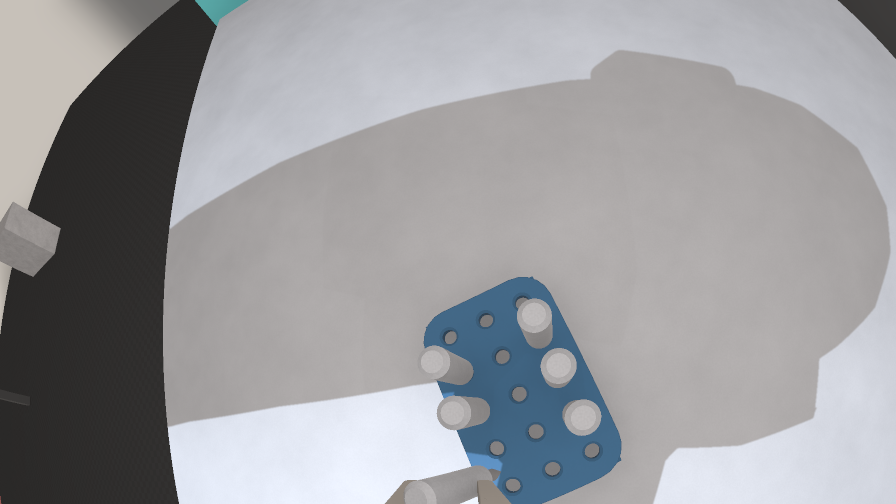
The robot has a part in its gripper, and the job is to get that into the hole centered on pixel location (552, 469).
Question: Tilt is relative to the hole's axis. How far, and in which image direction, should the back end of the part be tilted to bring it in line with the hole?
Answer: 15° to the right
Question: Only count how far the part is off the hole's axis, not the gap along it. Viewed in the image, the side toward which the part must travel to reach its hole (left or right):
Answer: Right
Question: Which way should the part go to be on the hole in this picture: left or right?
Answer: right
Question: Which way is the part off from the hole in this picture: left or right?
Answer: left
